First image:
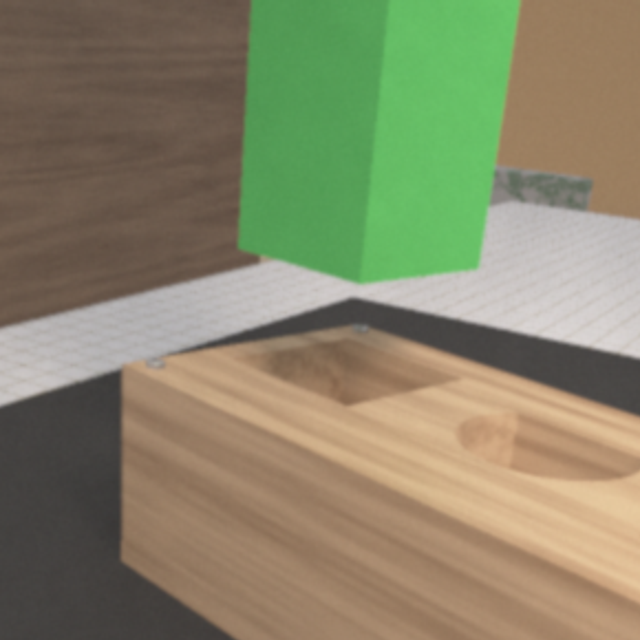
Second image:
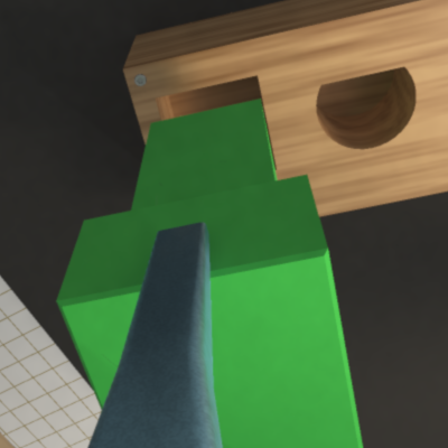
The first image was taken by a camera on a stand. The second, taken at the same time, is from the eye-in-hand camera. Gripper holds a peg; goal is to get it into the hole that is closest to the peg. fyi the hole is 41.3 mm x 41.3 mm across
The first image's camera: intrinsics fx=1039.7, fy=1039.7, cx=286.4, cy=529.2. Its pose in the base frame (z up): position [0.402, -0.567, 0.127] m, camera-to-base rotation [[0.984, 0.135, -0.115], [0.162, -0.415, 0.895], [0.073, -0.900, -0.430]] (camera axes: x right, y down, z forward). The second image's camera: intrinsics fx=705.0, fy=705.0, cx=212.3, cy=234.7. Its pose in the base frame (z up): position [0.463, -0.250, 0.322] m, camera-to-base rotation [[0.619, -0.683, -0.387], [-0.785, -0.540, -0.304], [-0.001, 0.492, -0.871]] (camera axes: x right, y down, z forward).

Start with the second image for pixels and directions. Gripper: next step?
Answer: It's lined up and straight, so push it straight in.
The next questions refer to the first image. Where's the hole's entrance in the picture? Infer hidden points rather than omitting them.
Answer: [347, 368]
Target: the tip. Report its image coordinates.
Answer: [358, 259]
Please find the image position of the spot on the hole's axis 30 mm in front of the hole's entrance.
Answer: [359, 246]
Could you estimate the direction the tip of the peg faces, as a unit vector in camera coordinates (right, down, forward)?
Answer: [-0.07, 0.90, 0.43]
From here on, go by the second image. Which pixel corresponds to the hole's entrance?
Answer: [217, 135]
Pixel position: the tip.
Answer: [217, 161]
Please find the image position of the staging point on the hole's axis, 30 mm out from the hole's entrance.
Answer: [217, 165]
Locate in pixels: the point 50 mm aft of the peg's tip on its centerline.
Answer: [218, 225]
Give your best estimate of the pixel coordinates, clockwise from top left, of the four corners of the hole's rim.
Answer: [154, 98], [257, 75], [276, 170], [180, 190]
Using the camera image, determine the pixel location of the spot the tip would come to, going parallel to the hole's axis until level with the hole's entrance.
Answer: [217, 135]
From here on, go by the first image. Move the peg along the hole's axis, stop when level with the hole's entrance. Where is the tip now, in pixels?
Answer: [347, 368]
